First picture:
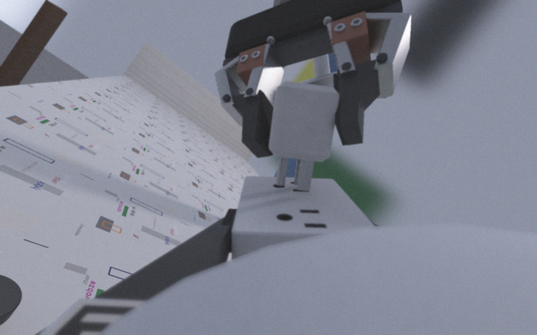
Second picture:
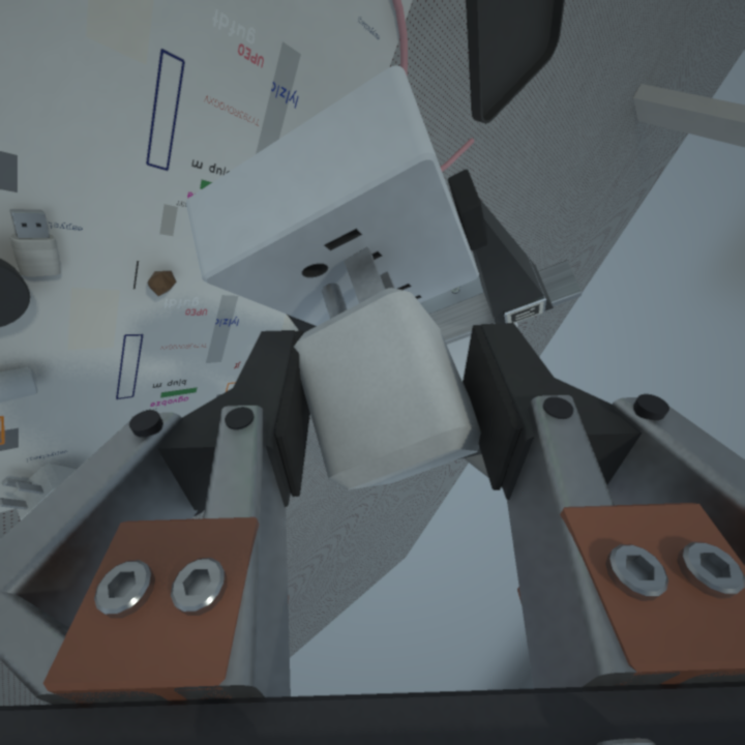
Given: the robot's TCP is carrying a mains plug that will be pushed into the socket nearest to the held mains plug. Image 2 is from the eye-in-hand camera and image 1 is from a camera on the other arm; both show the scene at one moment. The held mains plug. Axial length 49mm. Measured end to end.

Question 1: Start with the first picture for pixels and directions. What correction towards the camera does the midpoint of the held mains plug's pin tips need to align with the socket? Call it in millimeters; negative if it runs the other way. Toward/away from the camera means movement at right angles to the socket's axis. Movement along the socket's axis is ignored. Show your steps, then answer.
The first picture: tip at (291, 186), socket at (289, 186)
The second picture: tip at (349, 276), socket at (336, 260)
Let g be the gap along the axis, d the offset away from the first picture's camera, and s the offset to the right in the first picture
s ≈ 0.8 mm
In the first picture it looks 0.0 mm out along the axis: 0.95 g + 0.31 d = 0.0
In the second picture it looks 4.6 mm out along the axis: 0.88 g - 0.46 d - 0.1 s = 4.6
Solving: g = 2.0 mm, d = -6.3 mm
Final answer: -6.3

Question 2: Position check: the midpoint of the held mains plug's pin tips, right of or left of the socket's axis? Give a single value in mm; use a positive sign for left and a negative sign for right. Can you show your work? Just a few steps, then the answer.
Tip at (291, 186), socket at (289, 186)
Gap along the axis ≈ 2.0 mm
Pushed straight in, it lands at (291, 190)
Its miss has a component of 1.5 px right
Scale that way ≈ 1.9 px/mm
Offset = 1.5 / 1.9 = 0.8 mm
Final answer: -0.8

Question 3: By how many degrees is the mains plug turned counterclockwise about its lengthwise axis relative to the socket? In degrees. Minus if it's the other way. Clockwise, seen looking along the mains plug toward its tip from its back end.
-1

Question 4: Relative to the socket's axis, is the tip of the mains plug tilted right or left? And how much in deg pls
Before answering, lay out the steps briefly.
Tip at (291, 186)
30 mm back along its center line: (299, 128)
If it were straight, that would be at (295, 128)
The difference has a component of 4.5 px right
At about 2.04 px/mm, that's 4.5 / 2.04 = 2.2 mm
Its back end leans asin(2.2 / 30) = 4° that way, so its tip points left
Final answer: Left, 4°

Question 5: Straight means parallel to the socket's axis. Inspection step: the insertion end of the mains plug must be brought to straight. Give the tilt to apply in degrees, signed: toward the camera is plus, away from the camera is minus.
-7°
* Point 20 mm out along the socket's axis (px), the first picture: (292, 150)
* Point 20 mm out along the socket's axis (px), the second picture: (358, 339)
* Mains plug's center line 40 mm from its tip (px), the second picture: (403, 427)
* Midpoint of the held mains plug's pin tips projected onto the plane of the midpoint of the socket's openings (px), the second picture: (347, 269)

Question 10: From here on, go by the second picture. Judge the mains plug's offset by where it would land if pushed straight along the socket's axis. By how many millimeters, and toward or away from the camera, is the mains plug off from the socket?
5.9 mm away from the camera.

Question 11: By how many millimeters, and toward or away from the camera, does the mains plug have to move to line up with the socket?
5.9 mm toward the camera.

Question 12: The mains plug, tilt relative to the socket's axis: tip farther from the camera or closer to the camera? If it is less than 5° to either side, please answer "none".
Farther

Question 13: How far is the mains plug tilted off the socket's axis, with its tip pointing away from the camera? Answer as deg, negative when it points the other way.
8
